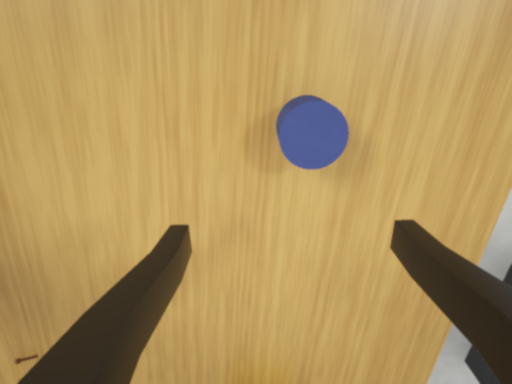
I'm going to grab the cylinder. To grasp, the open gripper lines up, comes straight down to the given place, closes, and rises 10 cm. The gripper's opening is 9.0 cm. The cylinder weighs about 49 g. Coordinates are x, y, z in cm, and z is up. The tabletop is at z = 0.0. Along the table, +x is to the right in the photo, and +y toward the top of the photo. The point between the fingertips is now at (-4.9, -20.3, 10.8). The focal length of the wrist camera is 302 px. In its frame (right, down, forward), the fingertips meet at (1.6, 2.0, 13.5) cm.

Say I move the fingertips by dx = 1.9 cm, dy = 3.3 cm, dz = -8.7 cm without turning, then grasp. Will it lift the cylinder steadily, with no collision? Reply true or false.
true
